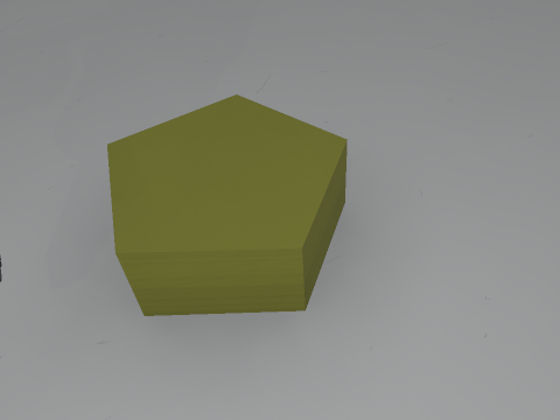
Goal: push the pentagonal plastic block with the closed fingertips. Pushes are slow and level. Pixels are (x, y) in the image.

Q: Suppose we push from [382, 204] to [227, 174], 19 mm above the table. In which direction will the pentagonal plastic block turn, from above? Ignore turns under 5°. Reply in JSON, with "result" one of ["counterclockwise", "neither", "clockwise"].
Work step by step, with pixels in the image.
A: In the image, it goes mostly left.
The center of mass is at [230, 201]. Projected to the push's height, it's at [228, 192].
The push's line passes above the center of mass.
Pushing left, above the center of mass, turns it counterclockwise.
Answer: {"result": "counterclockwise"}
